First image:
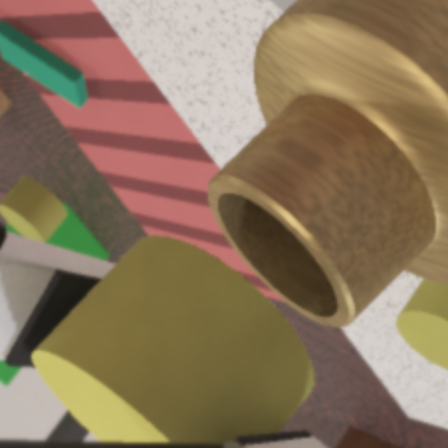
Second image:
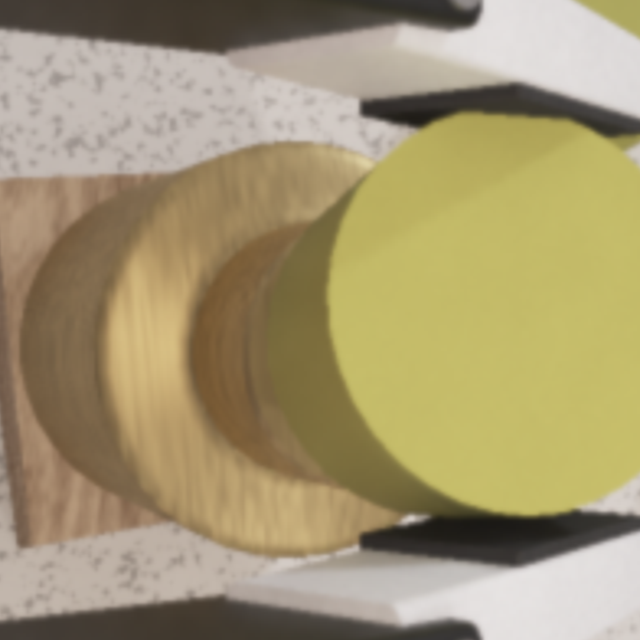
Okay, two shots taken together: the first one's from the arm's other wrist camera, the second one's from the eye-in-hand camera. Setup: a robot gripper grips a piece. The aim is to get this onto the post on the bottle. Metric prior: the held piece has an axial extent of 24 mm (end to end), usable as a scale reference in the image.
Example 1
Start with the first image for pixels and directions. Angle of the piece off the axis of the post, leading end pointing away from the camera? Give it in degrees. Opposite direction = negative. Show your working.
If it were straight, the piece would be seen about 78° from end-on
It's seen about 68° from end-on
Its rear end leans 78 - 68 = 10° closer to the camera, so its leading end points farther from the camera
Final answer: +10
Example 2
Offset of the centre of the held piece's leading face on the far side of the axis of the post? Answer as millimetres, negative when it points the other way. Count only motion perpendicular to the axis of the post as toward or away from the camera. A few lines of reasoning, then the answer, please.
The first image: leading end at (220, 321), post at (275, 257)
The second image: leading end at (437, 344), post at (381, 352)
Let g be the gap along the axis, d the offset away from the first image's camera, and s the offset downward in the first image
s ≈ 1.1 mm
In the first image it looks 13.0 mm out along the axis: 0.95 g + 0.3 d = 13.0
In the second image it looks 5.8 mm out along the axis: 0.42 g + 0.83 d + 0.36 s = 5.8
Solving: g = 13.8 mm, d = -0.5 mm
Final answer: -0.5
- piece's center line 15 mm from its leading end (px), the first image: (160, 390)
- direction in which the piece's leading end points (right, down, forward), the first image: [0.63, -0.73, 0.27]
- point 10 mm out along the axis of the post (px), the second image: (420, 354)
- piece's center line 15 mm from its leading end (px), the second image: (490, 322)
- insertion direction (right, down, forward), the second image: [-0.53, 0.00, 0.85]
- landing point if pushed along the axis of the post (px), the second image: (382, 342)
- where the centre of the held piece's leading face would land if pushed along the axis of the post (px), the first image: (281, 261)
